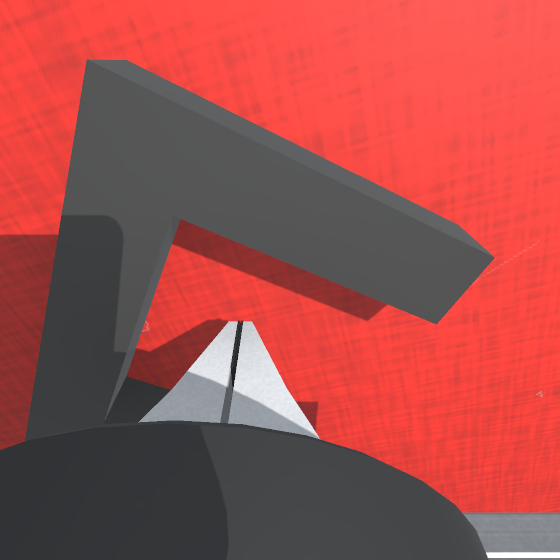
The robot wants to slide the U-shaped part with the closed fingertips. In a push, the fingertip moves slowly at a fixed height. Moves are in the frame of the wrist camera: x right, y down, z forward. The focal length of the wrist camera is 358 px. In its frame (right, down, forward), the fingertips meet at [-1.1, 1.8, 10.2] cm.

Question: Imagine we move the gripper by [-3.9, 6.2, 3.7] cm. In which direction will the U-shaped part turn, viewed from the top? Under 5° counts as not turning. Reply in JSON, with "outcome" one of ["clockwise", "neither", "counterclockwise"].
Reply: {"outcome": "clockwise"}

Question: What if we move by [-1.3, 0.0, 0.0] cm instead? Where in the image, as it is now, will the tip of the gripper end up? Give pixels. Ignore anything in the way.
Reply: [195, 343]
